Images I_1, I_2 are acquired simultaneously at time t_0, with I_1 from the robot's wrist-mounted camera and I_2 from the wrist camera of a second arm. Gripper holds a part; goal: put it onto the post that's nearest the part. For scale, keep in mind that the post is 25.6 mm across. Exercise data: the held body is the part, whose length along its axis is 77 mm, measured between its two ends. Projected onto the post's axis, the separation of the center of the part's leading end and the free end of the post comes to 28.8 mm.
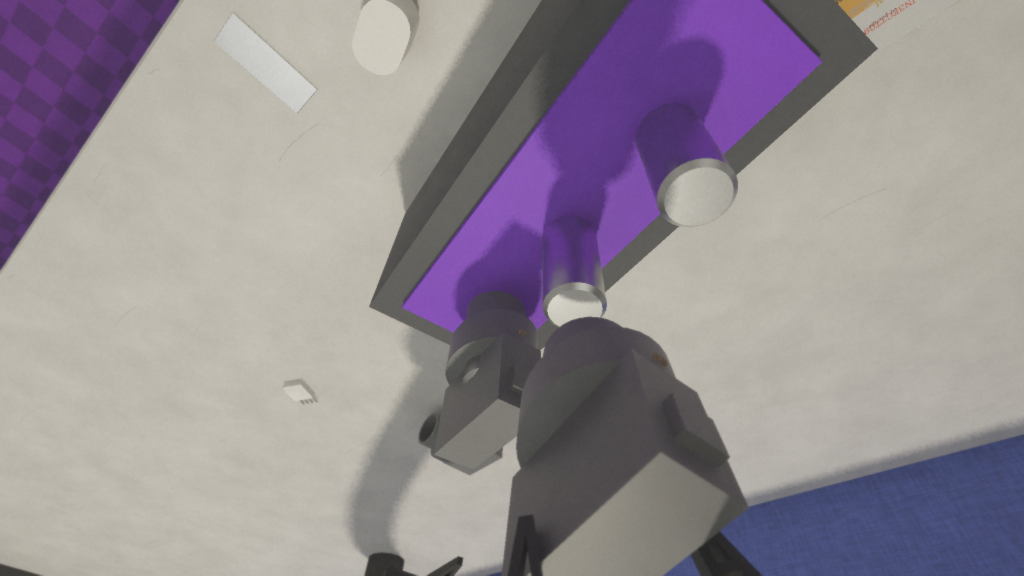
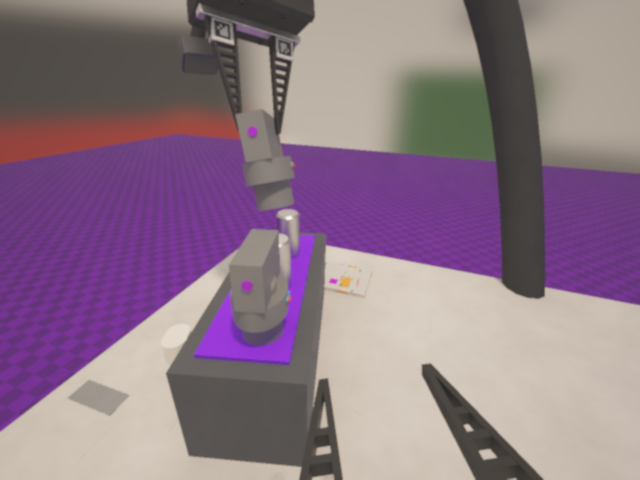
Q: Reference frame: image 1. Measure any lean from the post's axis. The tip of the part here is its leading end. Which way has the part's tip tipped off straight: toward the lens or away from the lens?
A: Away from the lens, by 18°.
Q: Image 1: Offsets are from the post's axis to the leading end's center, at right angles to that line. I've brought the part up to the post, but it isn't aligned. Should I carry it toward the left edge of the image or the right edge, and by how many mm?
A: The left edge, 3.9 mm
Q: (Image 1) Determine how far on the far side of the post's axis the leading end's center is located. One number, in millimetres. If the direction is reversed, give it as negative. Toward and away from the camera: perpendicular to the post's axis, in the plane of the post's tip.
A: -4.0
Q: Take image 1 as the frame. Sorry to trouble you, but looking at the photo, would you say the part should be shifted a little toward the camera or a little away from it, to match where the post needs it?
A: away
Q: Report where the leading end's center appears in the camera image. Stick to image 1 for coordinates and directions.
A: [589, 358]
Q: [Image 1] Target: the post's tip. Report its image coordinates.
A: [574, 310]
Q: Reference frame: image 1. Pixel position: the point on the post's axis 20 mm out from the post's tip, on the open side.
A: [577, 347]
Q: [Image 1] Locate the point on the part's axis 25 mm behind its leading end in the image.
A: [595, 402]
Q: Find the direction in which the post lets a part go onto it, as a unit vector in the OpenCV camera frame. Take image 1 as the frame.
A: [0.04, -0.65, 0.76]
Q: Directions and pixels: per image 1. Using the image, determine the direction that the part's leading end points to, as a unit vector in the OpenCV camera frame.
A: [0.08, -0.39, 0.92]
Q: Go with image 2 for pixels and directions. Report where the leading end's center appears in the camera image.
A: [276, 206]
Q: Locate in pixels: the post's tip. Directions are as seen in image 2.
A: [276, 238]
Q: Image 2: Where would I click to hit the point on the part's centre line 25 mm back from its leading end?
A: [270, 178]
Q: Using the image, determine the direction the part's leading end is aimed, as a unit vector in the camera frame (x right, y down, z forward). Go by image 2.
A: [0.18, 0.97, 0.19]
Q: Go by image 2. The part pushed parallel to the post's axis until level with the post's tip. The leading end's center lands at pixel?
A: [277, 235]
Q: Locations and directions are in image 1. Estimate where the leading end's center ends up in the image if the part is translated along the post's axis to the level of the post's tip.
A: [584, 301]
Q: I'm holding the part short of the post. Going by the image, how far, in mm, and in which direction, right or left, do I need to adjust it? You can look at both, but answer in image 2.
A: 1.3 mm, left
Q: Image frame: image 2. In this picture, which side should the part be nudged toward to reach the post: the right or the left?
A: It should be nudged toward the left.
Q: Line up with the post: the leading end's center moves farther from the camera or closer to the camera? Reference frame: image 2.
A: Closer
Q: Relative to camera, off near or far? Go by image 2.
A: Far
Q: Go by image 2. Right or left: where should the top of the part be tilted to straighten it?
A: right
